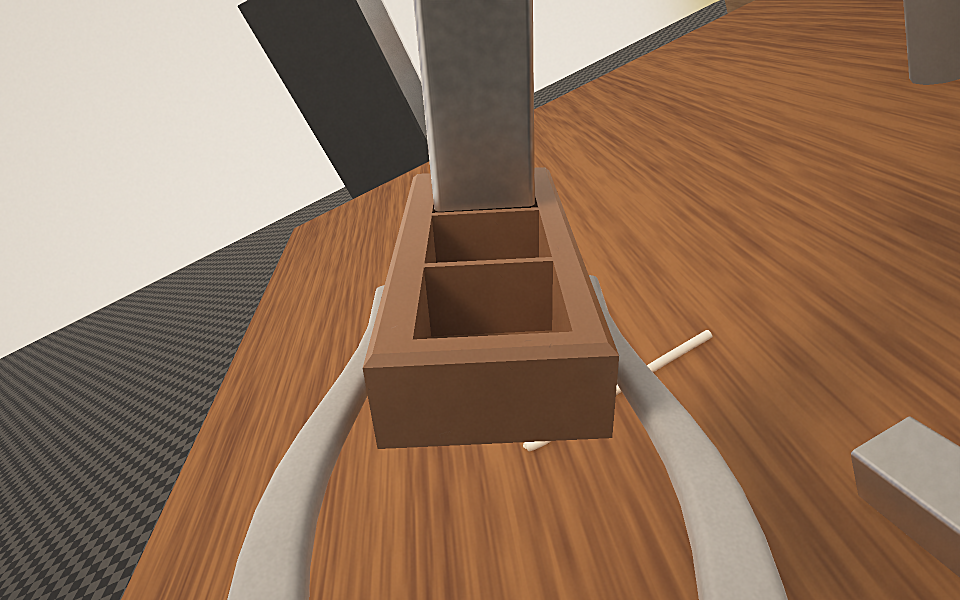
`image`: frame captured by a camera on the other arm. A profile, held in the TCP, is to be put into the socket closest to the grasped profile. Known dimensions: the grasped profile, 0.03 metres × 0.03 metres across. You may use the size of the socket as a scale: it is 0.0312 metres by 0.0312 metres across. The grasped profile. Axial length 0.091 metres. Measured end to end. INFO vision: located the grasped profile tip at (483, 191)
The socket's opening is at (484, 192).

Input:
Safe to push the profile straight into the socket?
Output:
Yes. It's lined up and straight, so push it straight in.

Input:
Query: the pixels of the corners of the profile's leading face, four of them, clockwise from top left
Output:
(438, 179), (527, 173), (535, 205), (433, 211)

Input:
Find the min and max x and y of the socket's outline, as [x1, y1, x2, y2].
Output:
[432, 174, 538, 212]

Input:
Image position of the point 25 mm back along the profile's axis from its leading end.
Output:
(479, 110)

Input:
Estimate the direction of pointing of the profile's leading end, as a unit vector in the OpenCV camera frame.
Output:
[0.06, 0.86, 0.50]

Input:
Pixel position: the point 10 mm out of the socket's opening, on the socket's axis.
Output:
(482, 161)

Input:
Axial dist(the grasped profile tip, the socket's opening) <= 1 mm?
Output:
Yes

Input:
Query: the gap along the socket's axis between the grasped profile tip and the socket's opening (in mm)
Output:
0.3

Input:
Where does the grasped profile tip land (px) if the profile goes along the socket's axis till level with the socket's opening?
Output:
(483, 192)
